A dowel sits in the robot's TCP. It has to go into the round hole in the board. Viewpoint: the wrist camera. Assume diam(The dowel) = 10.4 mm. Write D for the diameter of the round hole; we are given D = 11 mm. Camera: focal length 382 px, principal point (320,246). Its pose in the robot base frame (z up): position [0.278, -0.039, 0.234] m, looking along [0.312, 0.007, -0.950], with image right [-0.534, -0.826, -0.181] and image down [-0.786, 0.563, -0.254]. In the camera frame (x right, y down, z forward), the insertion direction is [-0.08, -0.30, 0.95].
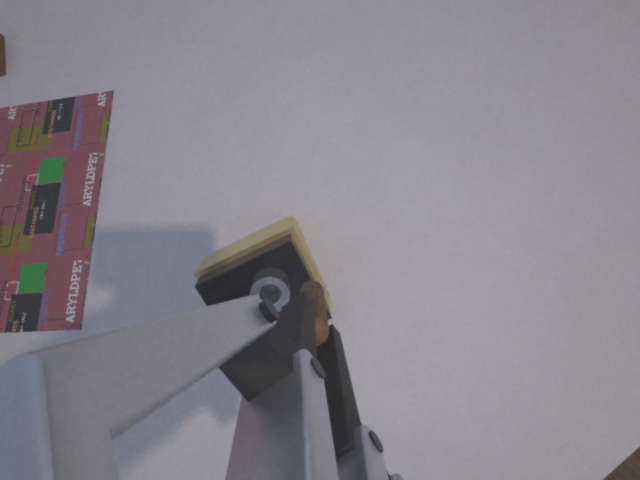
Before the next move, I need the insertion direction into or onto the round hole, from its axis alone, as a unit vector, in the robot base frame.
[0.58, -0.10, -0.81]

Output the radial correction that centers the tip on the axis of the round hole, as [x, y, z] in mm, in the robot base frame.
[0.1, 24.6, -2.8]

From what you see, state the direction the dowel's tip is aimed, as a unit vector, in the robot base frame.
[0.47, -0.07, -0.88]

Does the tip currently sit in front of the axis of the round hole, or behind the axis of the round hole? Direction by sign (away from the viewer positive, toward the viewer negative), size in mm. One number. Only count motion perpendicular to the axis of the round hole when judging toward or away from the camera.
-15

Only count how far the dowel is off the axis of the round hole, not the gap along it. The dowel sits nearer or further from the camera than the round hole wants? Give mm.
Nearer, 15 mm.

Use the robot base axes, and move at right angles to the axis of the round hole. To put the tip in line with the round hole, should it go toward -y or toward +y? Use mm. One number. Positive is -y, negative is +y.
-25
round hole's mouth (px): (269,295)
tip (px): (312,292)
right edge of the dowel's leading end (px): (324,292)
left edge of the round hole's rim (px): (259,295)
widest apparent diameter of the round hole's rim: 22 px
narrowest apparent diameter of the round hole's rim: 19 px
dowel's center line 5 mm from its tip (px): (312,295)
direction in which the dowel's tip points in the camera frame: [-0.03, -0.19, 0.98]
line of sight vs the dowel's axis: 17.6°
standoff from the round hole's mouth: 30 mm
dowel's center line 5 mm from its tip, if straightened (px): (312,297)
